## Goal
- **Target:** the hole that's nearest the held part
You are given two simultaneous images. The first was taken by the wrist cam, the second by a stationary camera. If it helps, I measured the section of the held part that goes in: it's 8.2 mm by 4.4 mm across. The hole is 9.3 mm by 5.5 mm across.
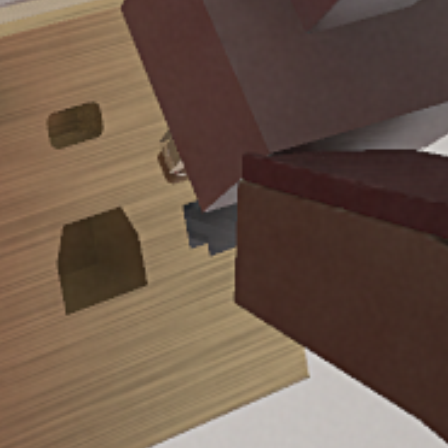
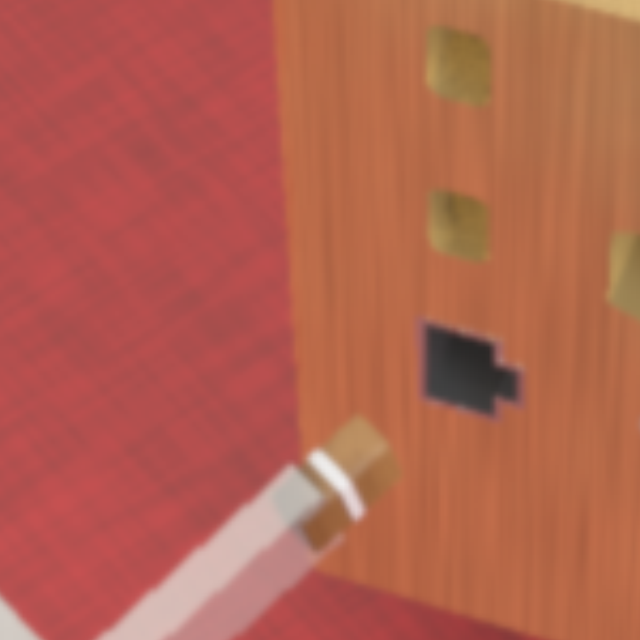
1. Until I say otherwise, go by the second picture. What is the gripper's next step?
Tilt the held part's back end 24° right and 23° toward the camera, pivoting on its leading end. Move the held part 1.5 mm left and 1.8 mm away from the camera. Then slide it straight in.
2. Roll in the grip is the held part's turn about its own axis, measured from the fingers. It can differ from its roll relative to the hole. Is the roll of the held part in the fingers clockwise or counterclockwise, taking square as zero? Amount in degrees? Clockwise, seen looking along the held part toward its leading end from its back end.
counterclockwise, 18°
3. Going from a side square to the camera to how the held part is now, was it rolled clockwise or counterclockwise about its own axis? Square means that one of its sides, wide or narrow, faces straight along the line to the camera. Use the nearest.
counterclockwise
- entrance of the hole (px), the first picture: (75, 125)
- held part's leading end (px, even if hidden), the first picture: (191, 161)
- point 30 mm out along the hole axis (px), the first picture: (205, 156)
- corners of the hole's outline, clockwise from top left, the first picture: (44, 115), (98, 99), (105, 135), (51, 151)
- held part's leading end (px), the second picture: (381, 444)
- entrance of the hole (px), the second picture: (459, 226)
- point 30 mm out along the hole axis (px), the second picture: (338, 496)
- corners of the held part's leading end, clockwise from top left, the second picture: (357, 412), (390, 444), (404, 477), (372, 444)
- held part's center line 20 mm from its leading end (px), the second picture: (205, 604)
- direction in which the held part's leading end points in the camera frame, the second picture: [0.73, -0.67, 0.10]
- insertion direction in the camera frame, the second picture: [0.35, -0.80, 0.49]
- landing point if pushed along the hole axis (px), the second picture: (479, 222)
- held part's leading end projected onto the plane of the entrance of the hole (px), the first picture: (85, 135)
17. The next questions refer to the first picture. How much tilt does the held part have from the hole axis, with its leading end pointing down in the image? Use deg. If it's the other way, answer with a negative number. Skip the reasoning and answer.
+18
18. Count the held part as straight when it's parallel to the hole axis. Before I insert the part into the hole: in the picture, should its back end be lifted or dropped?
Dropped
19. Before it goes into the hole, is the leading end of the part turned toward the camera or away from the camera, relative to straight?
away
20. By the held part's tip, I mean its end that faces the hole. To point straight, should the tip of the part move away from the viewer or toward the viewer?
toward
